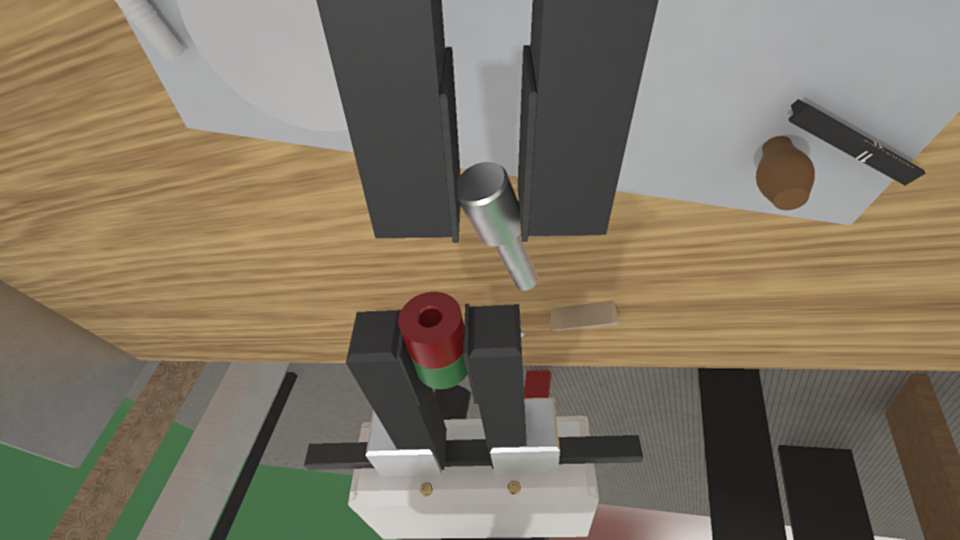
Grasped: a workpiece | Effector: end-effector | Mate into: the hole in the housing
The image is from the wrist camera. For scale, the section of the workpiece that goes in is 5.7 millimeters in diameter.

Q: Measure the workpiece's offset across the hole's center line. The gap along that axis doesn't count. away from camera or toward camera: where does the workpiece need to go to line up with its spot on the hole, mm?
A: away from camera, 3 mm

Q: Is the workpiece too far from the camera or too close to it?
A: Too close to the camera, by 3 mm.

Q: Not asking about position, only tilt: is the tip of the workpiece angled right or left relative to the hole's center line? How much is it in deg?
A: 14 degrees right

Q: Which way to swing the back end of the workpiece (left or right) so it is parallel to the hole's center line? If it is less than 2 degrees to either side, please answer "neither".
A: right

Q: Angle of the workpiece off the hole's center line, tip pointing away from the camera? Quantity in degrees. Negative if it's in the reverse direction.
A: 6

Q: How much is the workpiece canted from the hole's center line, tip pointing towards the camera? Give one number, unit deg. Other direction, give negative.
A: -6

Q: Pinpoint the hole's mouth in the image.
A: (429, 316)

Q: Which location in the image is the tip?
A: (525, 279)

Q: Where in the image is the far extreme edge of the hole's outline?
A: (429, 307)

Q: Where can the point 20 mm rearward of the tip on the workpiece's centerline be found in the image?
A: (502, 229)

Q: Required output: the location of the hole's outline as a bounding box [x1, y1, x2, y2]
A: [418, 307, 441, 326]

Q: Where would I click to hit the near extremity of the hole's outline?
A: (430, 326)

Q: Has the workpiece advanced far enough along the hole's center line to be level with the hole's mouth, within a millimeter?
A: no

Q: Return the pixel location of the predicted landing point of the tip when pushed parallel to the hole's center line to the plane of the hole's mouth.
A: (526, 311)

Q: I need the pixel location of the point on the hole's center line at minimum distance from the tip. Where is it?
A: (420, 285)
